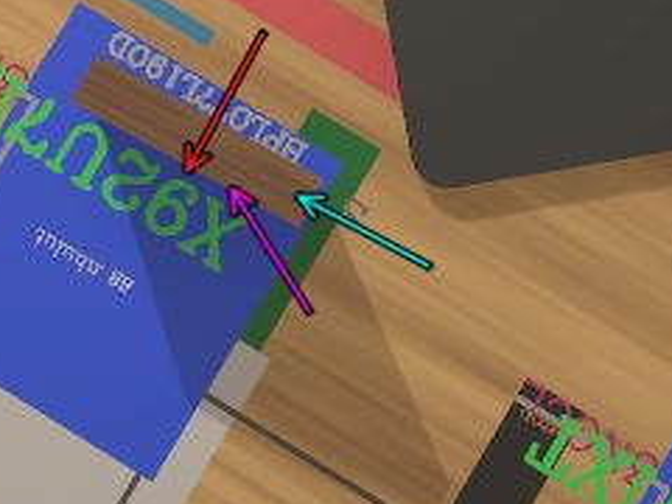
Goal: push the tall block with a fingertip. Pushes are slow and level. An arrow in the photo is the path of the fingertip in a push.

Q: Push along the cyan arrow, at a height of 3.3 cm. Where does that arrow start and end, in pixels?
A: From [428, 266] to [299, 196]

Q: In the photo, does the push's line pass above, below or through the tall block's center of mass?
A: Through it

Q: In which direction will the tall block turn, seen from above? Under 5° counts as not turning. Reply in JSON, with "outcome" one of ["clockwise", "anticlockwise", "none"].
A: {"outcome": "none"}
